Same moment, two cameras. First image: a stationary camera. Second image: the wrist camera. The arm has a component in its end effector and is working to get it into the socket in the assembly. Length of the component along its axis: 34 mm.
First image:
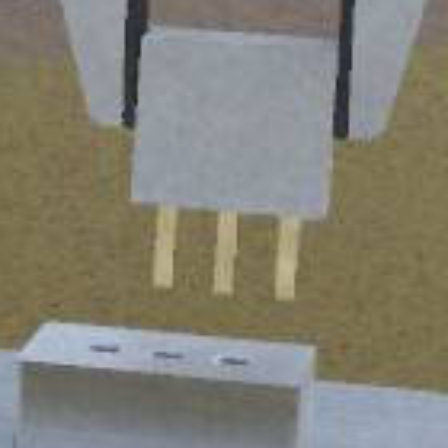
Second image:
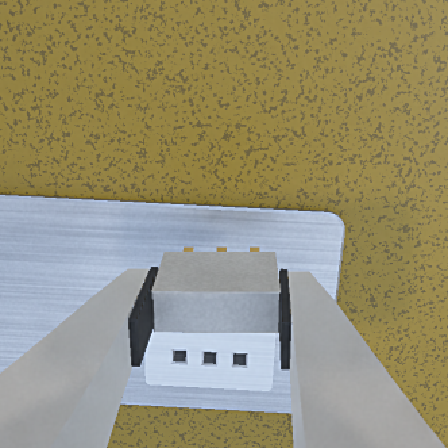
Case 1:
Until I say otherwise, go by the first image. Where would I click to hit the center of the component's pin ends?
(223, 290)
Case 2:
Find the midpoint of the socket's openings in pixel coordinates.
(167, 352)
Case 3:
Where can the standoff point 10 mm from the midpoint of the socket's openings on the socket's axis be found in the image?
(170, 273)
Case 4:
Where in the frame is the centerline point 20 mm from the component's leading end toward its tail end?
(234, 143)
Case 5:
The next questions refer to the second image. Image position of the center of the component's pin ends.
(221, 251)
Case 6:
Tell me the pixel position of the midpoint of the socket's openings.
(209, 358)
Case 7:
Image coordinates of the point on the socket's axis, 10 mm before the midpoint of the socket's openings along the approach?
(206, 379)
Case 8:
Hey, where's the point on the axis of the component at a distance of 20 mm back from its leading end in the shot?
(218, 284)
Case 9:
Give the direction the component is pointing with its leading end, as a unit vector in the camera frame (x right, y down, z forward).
[0.00, -0.40, 0.92]
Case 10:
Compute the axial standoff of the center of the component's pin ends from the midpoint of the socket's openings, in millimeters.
0.4
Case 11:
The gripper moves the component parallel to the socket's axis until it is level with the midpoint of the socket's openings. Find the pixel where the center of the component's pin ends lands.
(221, 251)
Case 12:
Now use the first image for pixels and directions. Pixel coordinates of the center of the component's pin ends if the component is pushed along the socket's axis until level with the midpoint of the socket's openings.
(223, 293)
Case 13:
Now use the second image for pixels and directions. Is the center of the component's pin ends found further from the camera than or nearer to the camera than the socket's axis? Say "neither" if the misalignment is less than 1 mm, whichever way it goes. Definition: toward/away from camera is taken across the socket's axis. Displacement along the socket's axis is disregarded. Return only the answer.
nearer
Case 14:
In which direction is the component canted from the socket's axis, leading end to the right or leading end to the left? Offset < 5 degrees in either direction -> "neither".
neither
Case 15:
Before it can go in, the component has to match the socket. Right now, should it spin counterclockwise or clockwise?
clockwise
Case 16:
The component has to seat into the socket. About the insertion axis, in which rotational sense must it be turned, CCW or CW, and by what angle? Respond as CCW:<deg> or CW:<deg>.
CW:2
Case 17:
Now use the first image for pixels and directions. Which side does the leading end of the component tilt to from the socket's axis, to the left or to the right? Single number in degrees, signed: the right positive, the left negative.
-1
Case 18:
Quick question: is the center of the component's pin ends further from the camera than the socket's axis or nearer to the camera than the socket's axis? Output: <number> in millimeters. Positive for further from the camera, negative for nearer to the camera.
29.8
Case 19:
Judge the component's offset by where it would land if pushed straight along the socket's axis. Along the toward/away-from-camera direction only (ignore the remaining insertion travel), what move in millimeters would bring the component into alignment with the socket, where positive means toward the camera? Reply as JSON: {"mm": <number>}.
{"mm": 29.8}
